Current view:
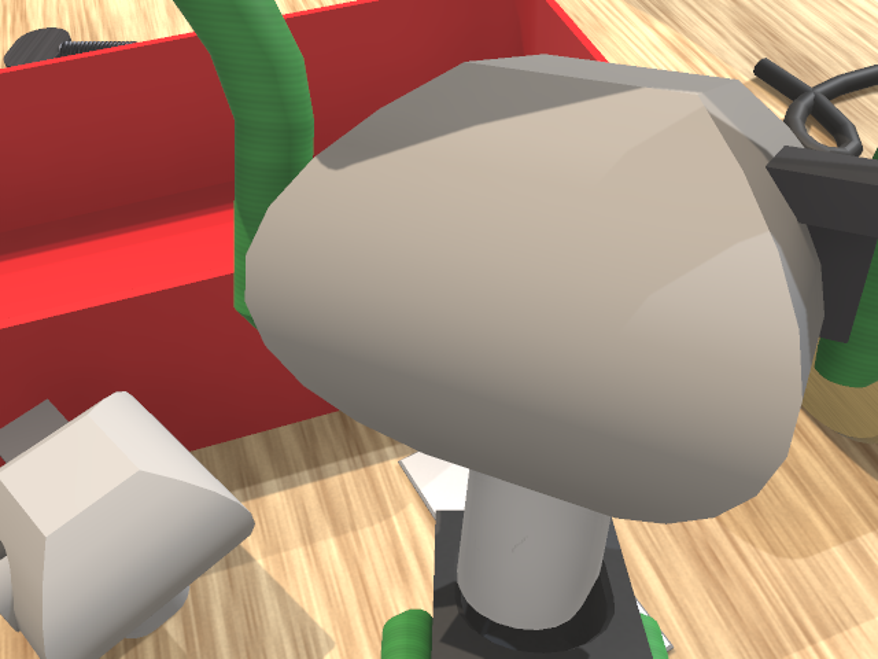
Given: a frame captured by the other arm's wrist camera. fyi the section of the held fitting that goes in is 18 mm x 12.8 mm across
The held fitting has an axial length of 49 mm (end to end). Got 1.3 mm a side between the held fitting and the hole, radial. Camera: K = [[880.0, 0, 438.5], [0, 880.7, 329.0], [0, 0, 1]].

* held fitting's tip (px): (529, 574)
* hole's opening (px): (531, 580)
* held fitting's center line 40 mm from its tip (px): (591, 186)
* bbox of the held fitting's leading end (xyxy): [460, 527, 595, 629]
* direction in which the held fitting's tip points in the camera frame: [-0.09, 0.92, 0.37]
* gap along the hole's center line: 4 mm
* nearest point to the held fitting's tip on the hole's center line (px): (533, 548)
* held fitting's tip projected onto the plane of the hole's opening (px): (528, 606)

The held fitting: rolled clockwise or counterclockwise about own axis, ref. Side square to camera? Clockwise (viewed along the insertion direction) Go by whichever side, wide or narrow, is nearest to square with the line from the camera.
clockwise

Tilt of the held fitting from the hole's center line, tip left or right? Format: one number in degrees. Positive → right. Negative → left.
-5

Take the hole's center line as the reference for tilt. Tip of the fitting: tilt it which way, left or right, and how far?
5° to the right

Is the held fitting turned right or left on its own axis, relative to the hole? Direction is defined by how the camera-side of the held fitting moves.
left

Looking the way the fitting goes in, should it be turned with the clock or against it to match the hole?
Against it

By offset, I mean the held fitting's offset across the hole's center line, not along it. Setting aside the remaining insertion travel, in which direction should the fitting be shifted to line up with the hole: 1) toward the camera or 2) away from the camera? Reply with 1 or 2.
2

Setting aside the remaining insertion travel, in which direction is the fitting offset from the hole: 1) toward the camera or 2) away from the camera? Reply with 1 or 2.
1

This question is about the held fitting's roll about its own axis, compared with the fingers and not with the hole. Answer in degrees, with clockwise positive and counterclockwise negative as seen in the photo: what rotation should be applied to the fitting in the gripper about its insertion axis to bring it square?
-26°

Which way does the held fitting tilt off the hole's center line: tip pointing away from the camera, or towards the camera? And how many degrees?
towards, 1°

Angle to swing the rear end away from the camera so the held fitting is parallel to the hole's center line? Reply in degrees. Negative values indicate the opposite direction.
-1
